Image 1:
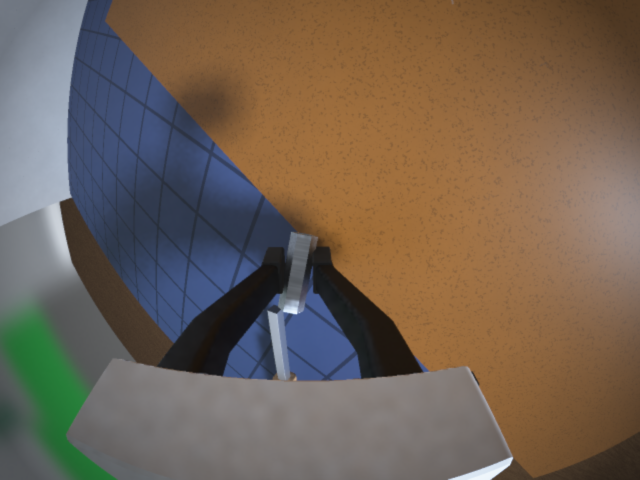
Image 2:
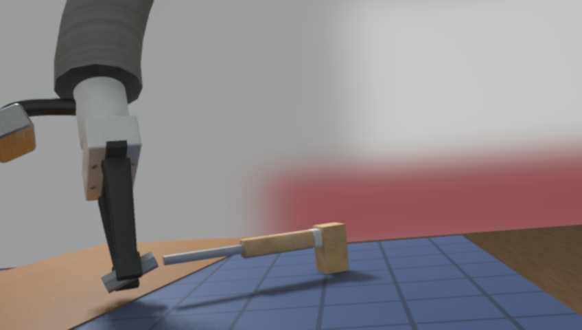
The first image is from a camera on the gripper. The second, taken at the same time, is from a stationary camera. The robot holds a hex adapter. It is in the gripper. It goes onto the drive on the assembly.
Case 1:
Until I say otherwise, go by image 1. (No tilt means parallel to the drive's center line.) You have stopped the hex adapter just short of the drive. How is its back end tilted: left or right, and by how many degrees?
Right, 14°

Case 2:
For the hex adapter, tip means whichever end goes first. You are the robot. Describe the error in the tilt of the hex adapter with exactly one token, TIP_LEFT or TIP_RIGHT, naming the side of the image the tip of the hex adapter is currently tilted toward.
TIP_LEFT

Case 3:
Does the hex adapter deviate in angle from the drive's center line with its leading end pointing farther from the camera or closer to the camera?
Closer

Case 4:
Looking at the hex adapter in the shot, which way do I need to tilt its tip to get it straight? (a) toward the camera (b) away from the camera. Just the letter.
b
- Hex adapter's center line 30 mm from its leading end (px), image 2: [116, 279]
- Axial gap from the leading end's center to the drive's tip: 4.2 mm
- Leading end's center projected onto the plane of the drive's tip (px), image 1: [291, 315]
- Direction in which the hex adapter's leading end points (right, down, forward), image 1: [-0.19, 0.98, 0.10]
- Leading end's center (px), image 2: [155, 258]
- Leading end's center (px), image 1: [290, 309]
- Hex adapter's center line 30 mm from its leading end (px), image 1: [301, 252]
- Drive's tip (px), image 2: [163, 260]
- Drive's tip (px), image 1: [275, 309]
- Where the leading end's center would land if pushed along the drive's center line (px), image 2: [160, 258]
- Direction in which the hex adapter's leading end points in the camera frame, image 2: [0.84, -0.44, 0.33]

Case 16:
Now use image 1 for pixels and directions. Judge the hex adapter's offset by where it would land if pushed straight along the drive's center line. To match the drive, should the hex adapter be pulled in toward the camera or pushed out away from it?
Pushed out

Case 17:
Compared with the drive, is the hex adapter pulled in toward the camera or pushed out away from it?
Pulled in

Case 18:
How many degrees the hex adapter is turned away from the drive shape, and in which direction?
28° counterclockwise

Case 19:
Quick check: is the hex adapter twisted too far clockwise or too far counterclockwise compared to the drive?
counterclockwise
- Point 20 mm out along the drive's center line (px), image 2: [135, 264]

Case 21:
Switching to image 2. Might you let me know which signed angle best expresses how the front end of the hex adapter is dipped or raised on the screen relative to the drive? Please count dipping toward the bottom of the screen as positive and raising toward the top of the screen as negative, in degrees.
-20°

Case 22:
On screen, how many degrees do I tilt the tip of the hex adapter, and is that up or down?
20°, down
